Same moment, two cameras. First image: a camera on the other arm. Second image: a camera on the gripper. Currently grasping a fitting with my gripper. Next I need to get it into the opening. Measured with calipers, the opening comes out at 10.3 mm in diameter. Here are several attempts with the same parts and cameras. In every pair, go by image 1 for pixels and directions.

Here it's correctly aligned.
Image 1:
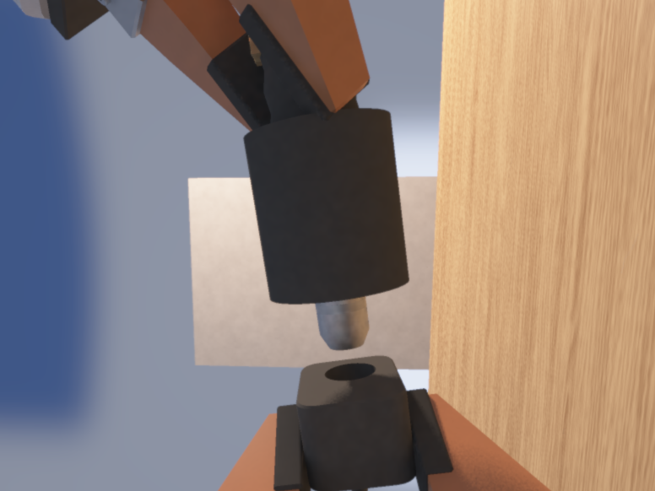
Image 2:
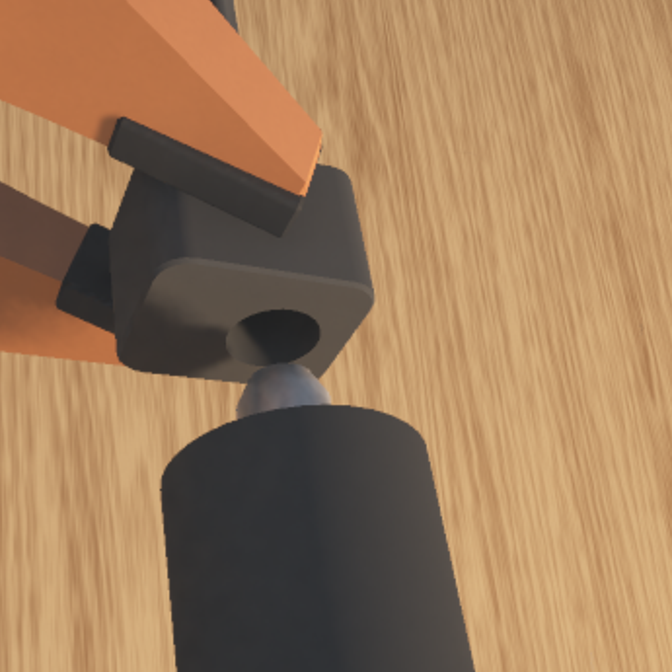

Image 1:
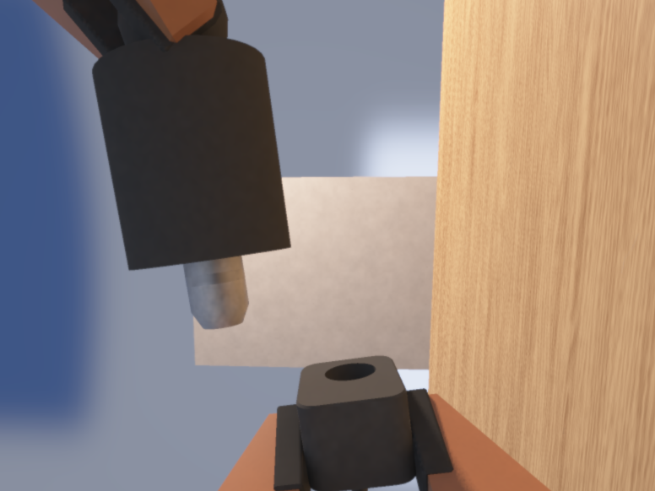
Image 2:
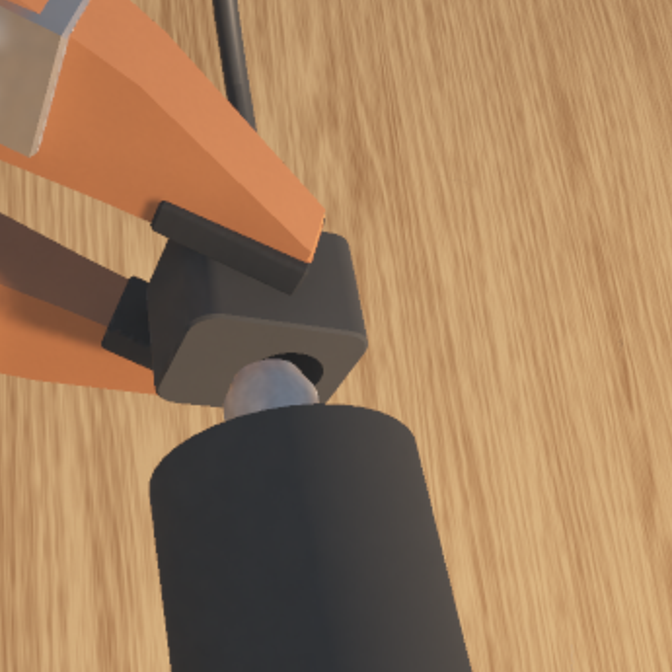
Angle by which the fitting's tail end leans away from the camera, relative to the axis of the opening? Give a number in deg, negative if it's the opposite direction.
2.2
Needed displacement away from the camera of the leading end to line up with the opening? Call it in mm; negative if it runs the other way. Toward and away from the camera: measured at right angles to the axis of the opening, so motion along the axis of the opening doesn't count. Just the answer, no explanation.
10.3
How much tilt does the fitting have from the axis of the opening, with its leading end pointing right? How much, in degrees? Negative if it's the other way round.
-0.9
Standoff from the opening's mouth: 15.4 mm

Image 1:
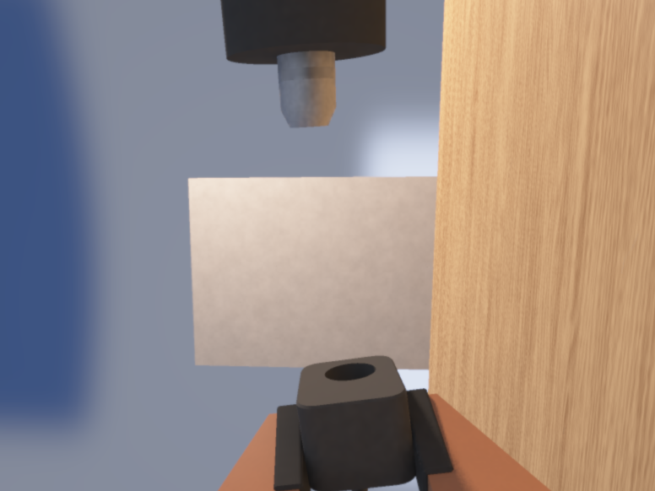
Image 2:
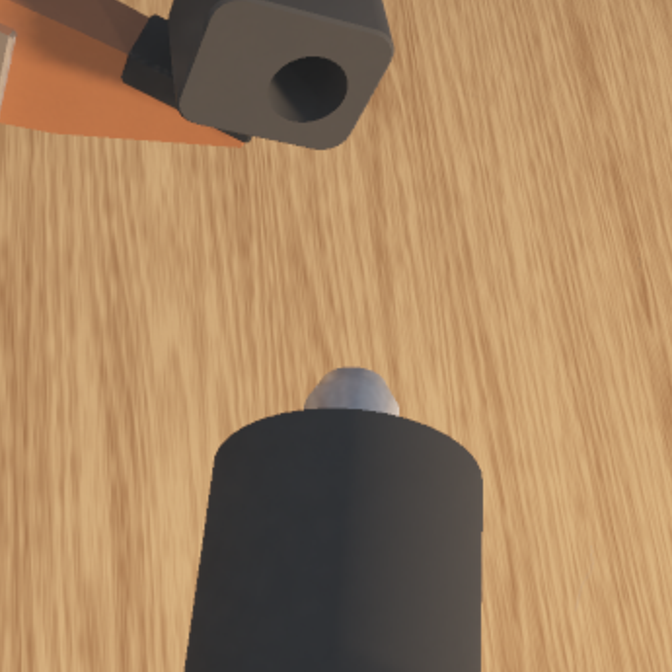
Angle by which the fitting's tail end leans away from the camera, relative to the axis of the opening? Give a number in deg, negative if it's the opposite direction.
-10.8
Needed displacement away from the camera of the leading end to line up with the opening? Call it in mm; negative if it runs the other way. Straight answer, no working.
1.9
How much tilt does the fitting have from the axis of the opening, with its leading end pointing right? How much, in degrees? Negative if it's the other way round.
-5.7
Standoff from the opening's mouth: 46.9 mm

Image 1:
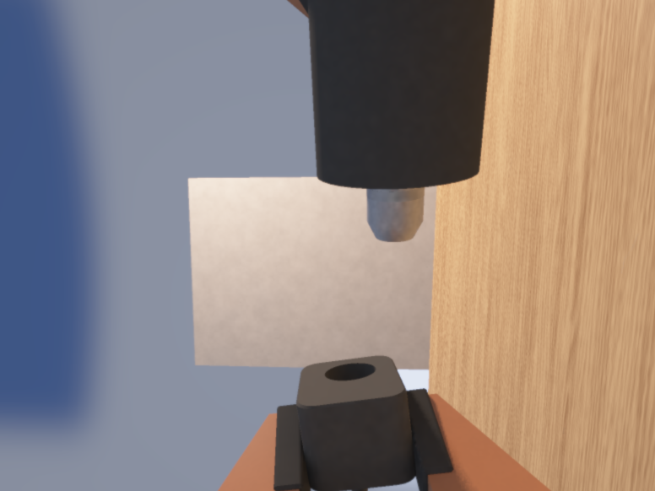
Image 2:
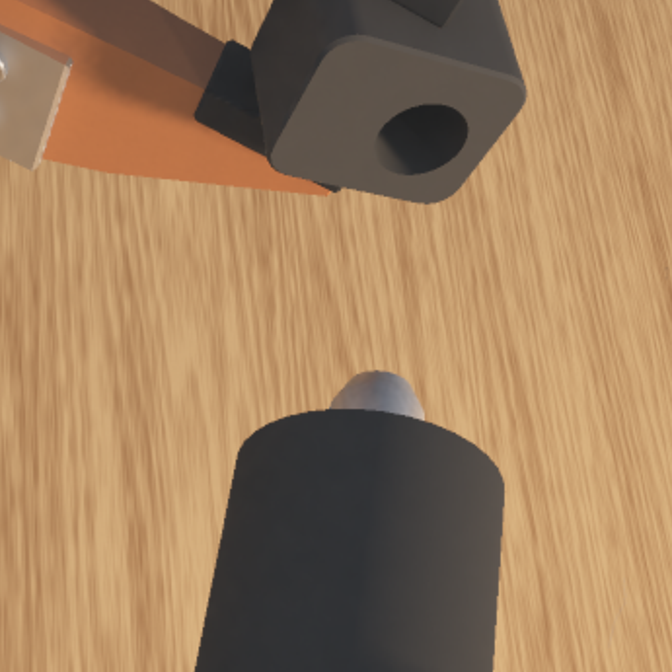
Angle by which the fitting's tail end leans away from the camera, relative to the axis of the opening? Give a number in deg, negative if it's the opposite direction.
-14.8
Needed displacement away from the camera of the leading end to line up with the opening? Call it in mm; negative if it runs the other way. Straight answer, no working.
3.1
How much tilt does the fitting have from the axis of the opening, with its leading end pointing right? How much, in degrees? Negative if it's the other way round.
-6.2
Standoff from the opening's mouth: 25.5 mm

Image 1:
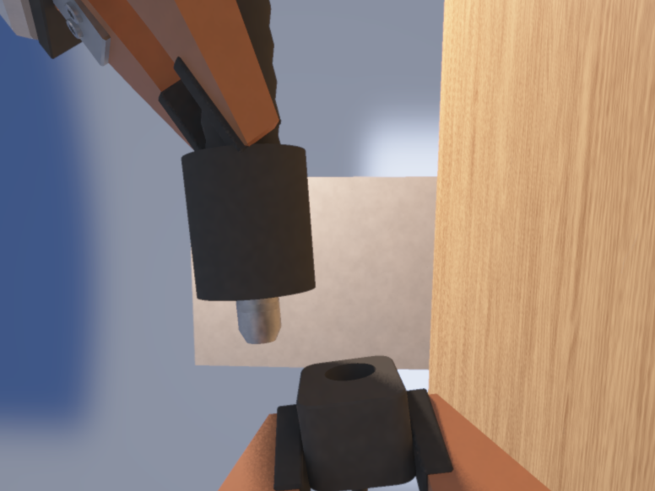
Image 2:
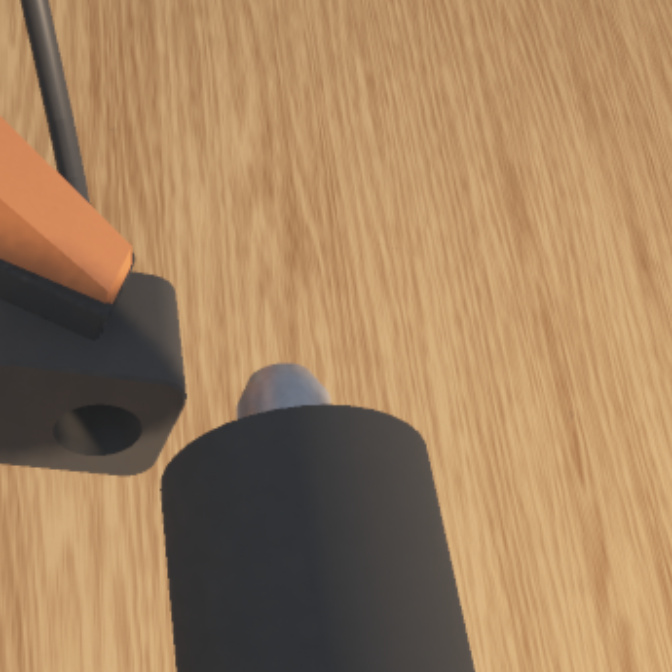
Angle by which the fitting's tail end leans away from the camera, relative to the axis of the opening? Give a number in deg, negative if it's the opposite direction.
1.2
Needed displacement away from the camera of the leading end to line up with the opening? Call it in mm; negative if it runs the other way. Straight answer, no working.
-16.2
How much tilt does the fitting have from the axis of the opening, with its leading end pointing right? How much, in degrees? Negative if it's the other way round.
-4.2
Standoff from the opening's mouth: 5.1 mm

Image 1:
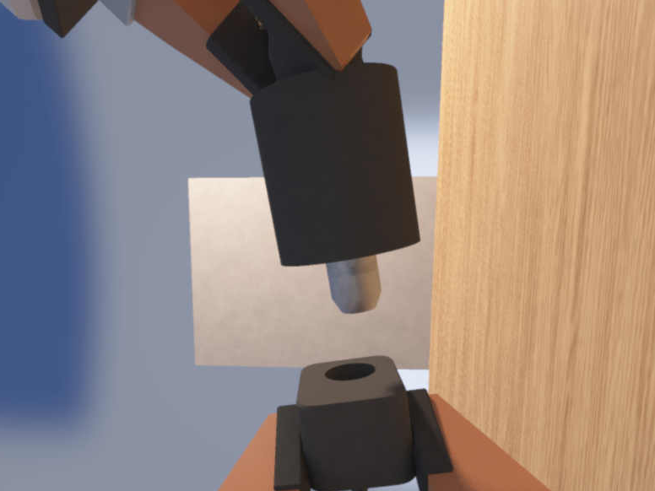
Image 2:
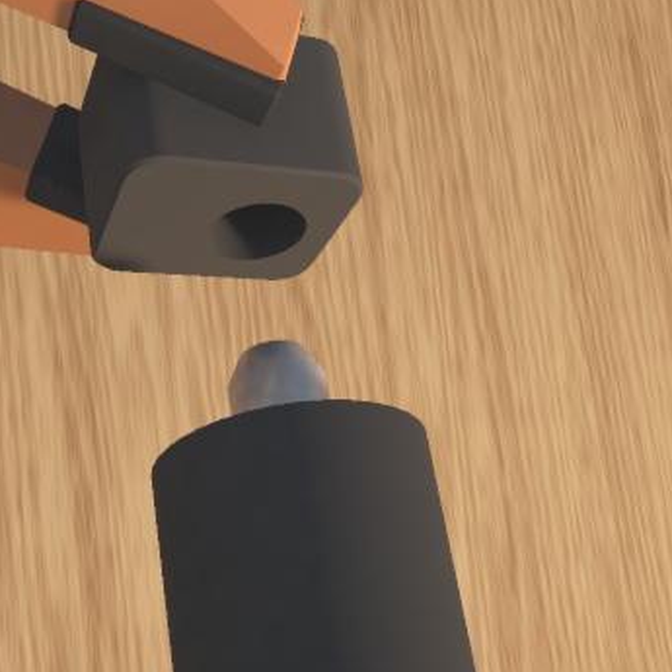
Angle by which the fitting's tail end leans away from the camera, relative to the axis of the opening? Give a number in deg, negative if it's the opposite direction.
-0.8
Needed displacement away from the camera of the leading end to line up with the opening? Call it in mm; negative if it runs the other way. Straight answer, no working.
-1.3
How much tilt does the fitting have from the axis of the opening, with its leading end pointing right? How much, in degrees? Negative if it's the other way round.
1.9
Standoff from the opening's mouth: 12.1 mm
